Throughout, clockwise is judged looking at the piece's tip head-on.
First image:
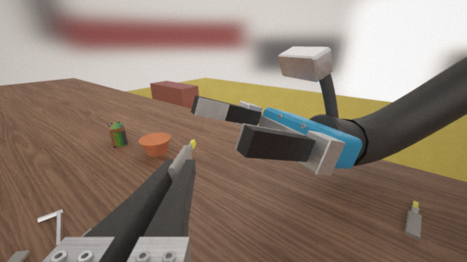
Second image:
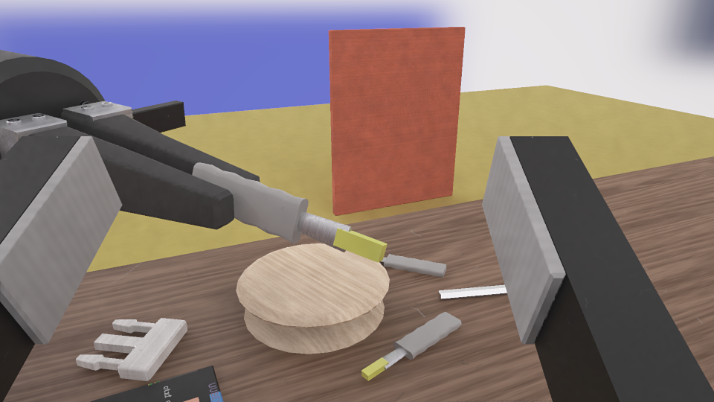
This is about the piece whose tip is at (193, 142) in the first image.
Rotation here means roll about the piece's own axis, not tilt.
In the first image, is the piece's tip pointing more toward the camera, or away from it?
Away

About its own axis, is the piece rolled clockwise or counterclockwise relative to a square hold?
Clockwise
